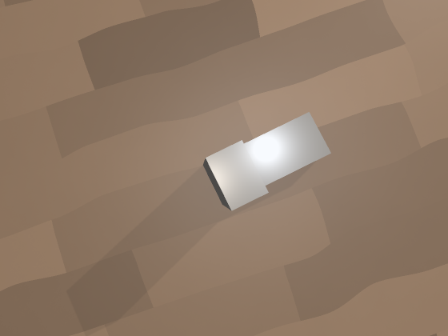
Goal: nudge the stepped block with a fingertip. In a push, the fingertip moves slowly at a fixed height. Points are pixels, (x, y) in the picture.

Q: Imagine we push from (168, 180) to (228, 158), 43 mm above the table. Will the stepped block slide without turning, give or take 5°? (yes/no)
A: no
